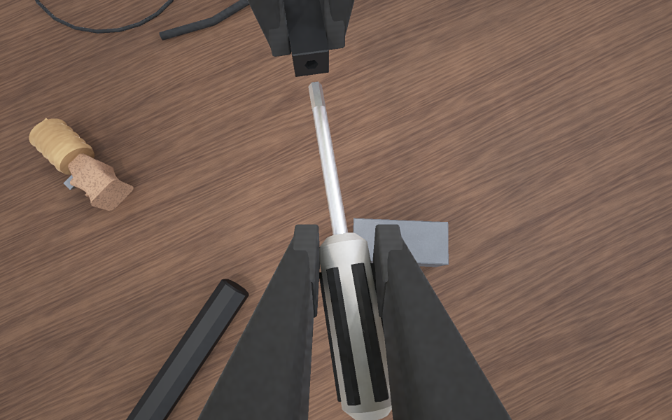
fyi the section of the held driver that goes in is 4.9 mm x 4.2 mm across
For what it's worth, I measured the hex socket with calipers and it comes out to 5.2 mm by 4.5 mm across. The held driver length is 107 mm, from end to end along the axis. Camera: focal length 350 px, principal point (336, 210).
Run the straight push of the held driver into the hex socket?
Yes. It's lined up and straight, so slide it straight in.
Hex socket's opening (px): (311, 64)
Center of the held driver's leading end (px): (314, 85)
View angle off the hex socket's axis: 52 deg
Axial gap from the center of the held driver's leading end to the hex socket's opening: 9 mm
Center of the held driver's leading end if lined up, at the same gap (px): (314, 85)
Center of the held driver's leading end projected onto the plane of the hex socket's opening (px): (311, 64)
